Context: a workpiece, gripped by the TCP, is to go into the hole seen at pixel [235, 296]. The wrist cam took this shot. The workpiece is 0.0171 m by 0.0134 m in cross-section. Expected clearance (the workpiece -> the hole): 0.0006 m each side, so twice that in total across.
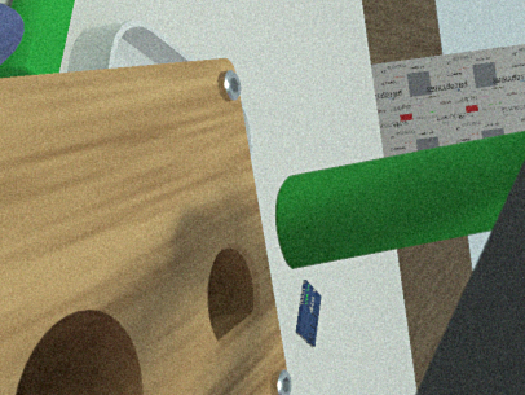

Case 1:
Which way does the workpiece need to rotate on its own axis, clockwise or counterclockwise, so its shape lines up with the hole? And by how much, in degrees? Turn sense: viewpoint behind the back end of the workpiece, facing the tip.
Clockwise, 1.3 deg
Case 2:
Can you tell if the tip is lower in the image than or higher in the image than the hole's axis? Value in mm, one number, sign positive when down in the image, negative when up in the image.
-10.5
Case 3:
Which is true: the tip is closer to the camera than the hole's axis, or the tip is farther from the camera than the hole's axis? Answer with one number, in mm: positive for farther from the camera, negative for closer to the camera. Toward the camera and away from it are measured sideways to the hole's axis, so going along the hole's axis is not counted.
-21.4
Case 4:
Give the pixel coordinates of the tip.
[296, 227]
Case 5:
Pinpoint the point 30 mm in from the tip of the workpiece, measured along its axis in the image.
[477, 192]
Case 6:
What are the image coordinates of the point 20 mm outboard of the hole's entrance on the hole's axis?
[340, 283]
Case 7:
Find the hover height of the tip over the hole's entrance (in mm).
21.3 mm
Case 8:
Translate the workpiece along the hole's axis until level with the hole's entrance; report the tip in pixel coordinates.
[167, 244]
